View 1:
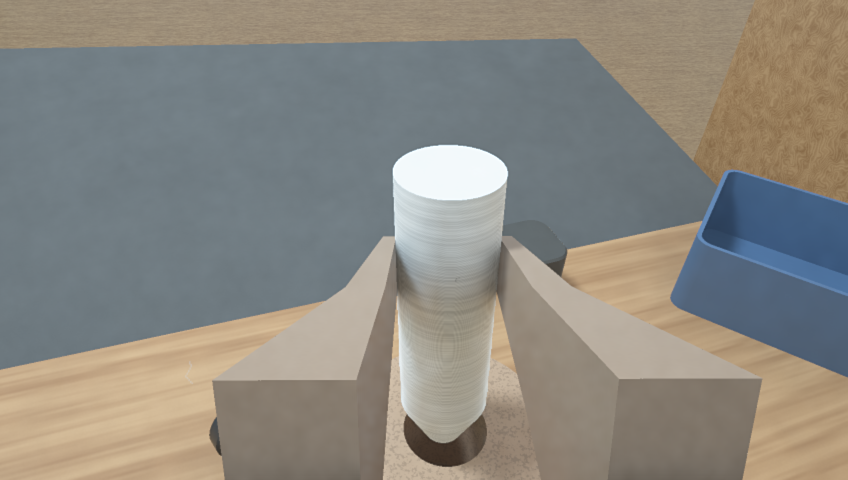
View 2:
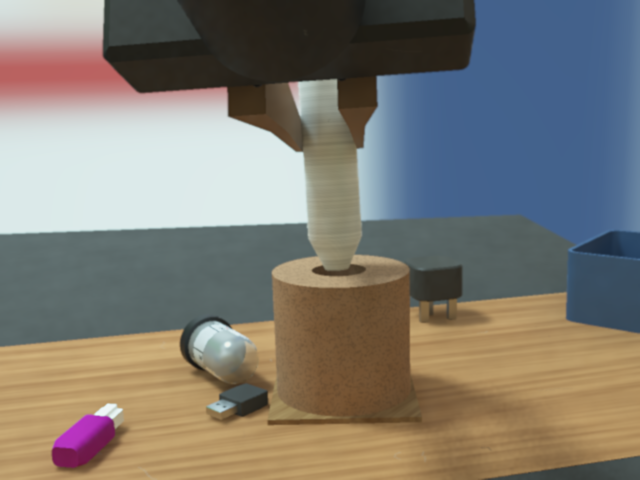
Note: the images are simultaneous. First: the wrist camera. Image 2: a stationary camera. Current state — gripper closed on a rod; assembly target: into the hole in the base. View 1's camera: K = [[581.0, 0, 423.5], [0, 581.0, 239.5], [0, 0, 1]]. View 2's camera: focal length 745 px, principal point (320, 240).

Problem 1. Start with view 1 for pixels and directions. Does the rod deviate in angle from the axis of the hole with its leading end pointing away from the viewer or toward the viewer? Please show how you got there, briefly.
Leading end at (442, 427)
50 mm back along its center line: (445, 325)
If it were straight, that would be at (452, 334)
The difference has a component of 8.2 px away from the viewer
At about 2.44 px/mm, that's 8.2 / 2.44 = 3.4 mm
Its rear end leans asin(3.4 / 50) = 4° that way, so its leading end points toward the viewer
Final answer: Toward
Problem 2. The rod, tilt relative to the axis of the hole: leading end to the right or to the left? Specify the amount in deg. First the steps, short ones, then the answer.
Leading end at (442, 427)
50 mm back along its center line: (445, 325)
If it were straight, that would be at (452, 334)
The difference has a component of 7.8 px to the left
At about 3.26 px/mm, that's 7.8 / 3.26 = 2.4 mm
Its rear end leans asin(2.4 / 50) = 3° that way, so its leading end points to the right
Final answer: 3° right
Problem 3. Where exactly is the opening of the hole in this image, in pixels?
(445, 427)
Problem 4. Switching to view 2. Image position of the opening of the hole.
(338, 269)
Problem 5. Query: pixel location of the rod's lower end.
(337, 268)
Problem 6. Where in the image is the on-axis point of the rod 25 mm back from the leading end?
(334, 223)
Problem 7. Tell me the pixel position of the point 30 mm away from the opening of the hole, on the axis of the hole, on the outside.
(337, 215)
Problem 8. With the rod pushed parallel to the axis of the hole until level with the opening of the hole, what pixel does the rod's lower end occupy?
(337, 269)
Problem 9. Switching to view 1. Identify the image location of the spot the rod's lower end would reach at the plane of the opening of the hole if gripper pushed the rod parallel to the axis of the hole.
(442, 428)
